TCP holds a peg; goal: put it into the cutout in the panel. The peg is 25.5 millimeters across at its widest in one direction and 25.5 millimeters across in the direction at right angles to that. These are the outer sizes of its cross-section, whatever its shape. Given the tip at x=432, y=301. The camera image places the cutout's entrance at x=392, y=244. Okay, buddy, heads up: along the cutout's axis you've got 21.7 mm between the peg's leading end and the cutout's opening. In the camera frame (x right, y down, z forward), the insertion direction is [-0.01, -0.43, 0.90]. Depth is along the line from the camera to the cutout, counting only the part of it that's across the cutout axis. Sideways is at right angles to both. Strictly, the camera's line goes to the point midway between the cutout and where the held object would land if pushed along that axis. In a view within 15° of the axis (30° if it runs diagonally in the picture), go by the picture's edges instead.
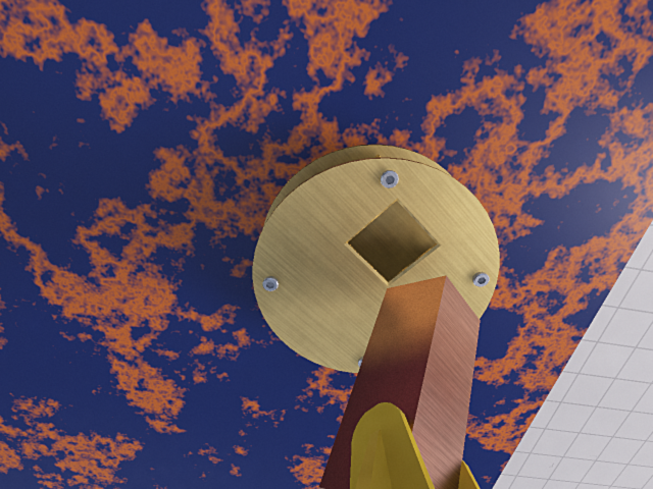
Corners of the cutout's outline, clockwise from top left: x=347, y=243, x=397, y=201, x=437, y=245, x=388, y=283
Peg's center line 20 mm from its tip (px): x=422, y=345
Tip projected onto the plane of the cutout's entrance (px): x=419, y=273
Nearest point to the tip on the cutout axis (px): x=402, y=269
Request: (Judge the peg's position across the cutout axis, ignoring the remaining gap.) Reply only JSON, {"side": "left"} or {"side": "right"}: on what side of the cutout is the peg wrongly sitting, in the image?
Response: {"side": "right"}
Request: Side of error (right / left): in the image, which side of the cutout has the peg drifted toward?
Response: Right
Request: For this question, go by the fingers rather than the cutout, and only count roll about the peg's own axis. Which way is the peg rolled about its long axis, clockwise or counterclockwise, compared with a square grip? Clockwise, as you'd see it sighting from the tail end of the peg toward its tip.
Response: Clockwise
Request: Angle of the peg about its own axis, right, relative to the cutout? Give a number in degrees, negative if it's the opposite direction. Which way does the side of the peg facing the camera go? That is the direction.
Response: 6
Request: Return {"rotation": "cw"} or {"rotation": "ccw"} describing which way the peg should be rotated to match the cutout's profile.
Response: {"rotation": "ccw"}
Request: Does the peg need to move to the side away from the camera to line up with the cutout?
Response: No
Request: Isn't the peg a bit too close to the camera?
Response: No
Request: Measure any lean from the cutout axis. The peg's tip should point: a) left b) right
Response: a
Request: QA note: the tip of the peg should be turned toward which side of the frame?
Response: Left
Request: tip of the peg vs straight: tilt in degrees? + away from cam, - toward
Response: -10°
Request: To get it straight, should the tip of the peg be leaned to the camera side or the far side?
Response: Lean it 10° to the far side.
